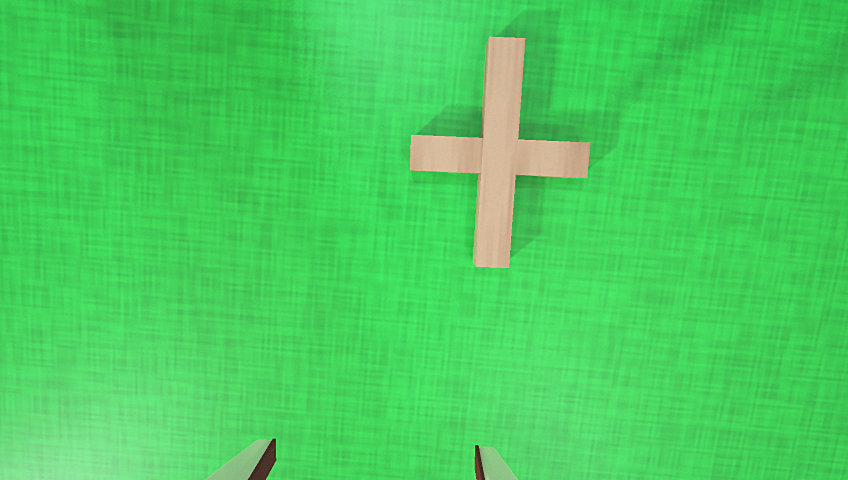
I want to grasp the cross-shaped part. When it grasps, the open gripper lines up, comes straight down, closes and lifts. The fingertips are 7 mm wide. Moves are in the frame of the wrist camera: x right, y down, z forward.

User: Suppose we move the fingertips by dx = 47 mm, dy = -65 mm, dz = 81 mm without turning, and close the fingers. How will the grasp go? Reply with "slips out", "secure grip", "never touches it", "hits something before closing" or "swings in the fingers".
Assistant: secure grip

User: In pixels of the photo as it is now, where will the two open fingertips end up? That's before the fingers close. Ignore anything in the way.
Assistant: [431, 234] and [553, 237]
